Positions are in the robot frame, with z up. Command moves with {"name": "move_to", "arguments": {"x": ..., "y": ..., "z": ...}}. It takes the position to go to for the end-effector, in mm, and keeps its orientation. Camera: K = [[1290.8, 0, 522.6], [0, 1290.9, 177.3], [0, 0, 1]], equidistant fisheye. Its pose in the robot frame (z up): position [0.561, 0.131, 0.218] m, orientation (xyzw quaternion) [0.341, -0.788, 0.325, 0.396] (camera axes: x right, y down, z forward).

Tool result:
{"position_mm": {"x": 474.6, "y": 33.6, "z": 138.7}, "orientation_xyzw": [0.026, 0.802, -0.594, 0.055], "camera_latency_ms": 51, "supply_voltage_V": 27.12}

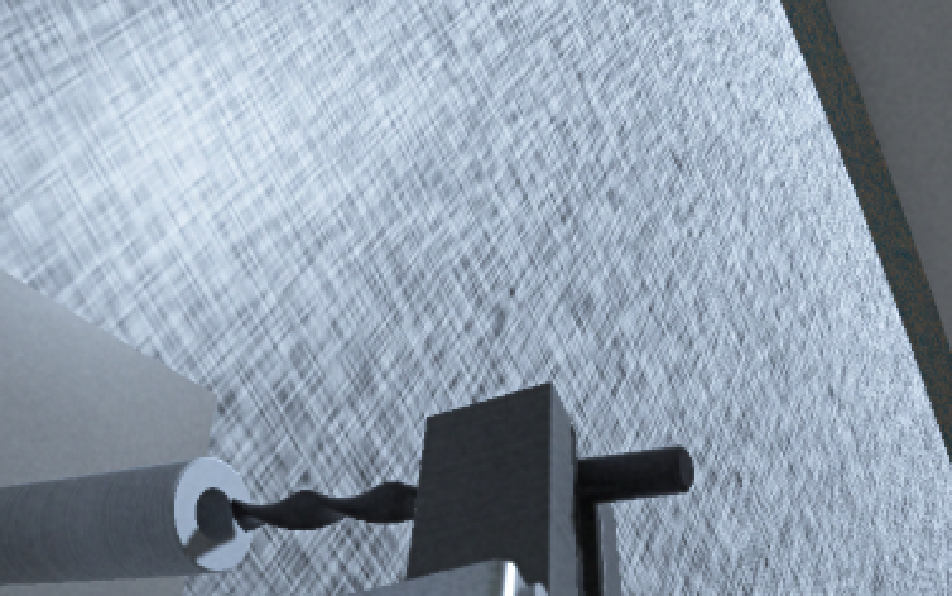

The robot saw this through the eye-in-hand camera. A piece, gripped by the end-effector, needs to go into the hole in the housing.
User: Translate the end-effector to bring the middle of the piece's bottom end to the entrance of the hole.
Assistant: {"name": "move_to", "arguments": {"x": 477.2, "y": 35.8, "z": 137.3}}
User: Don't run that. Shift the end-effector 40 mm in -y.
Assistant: {"name": "move_to", "arguments": {"x": 474.6, "y": -6.4, "z": 138.7}}
